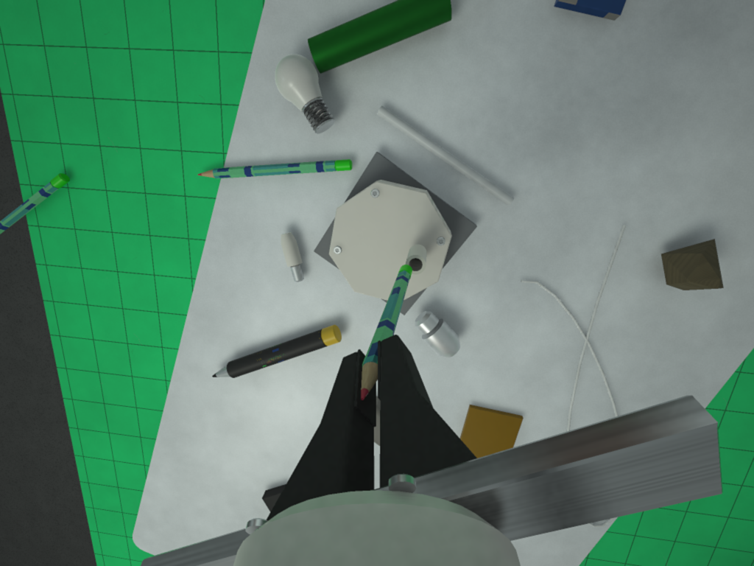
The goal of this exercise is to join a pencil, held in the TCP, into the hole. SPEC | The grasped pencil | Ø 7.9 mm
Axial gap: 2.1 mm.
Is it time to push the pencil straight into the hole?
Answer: No. Tilt the pencil's rear end 2 degrees closer to the camera, pivoting on its leading end. Shift the pencil 5 mm right and 4 mm closer to the camera. Then slide it straight in.
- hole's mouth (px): [415, 264]
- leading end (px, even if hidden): [406, 270]
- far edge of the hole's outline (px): [414, 271]
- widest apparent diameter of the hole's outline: 14 px
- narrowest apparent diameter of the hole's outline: 13 px
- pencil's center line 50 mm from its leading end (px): [395, 301]
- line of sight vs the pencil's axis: 19 degrees
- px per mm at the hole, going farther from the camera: 1.5
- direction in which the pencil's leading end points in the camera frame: [0.19, -0.35, 0.92]
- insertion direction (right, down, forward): [0.15, -0.32, 0.93]
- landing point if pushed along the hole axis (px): [406, 269]
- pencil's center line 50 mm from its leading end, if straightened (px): [398, 299]
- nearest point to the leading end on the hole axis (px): [415, 265]
